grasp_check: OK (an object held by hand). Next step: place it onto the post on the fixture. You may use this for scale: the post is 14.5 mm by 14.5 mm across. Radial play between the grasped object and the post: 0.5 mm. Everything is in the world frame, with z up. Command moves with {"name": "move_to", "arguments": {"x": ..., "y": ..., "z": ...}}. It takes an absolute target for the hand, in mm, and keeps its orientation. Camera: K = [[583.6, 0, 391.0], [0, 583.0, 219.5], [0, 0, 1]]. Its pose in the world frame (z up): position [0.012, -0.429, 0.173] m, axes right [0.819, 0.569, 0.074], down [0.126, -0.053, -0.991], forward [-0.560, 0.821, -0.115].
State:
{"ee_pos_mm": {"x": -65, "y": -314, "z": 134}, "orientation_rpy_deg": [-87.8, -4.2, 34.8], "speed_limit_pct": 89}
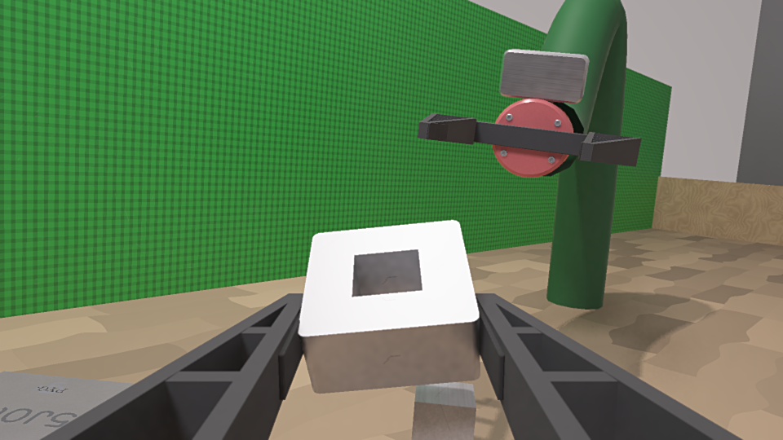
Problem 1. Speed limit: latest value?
89%
